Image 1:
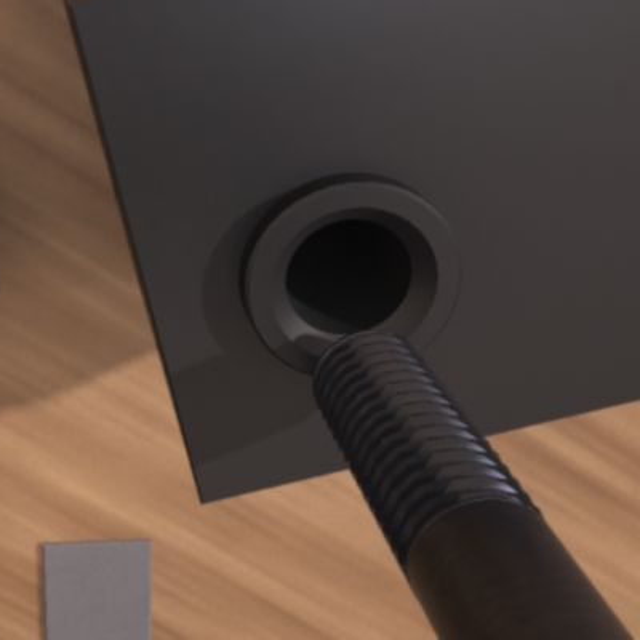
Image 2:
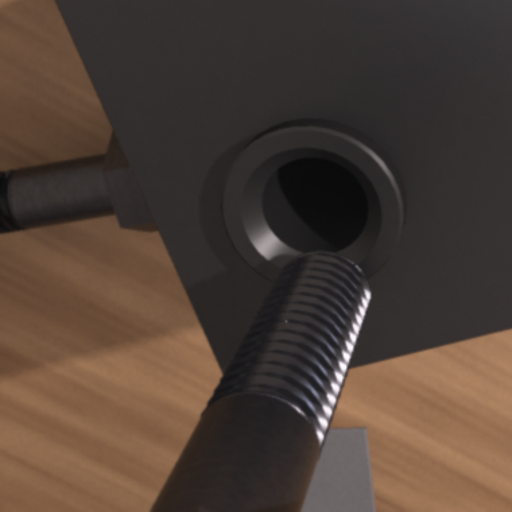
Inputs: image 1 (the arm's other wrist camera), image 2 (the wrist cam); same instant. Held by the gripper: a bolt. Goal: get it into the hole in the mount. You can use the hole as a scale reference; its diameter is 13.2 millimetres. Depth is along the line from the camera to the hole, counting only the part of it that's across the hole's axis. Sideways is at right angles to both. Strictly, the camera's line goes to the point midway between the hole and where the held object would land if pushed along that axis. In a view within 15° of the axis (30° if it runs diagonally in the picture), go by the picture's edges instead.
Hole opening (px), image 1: (354, 285)
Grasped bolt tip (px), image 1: (366, 378)
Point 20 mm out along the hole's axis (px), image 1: (423, 381)
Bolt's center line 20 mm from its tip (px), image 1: (438, 491)
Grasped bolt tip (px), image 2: (324, 291)
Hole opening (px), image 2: (311, 213)
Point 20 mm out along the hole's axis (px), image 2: (267, 294)
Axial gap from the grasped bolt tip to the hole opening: 2.6 mm
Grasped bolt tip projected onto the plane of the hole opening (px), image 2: (328, 281)
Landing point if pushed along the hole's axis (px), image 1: (359, 366)
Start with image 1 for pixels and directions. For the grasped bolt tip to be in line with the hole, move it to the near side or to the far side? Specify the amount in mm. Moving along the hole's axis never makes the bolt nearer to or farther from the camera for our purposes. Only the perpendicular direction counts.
8.4 mm to the near side
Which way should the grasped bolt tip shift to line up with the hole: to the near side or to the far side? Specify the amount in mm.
8.4 mm to the near side
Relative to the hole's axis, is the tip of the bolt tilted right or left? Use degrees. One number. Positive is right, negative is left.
0
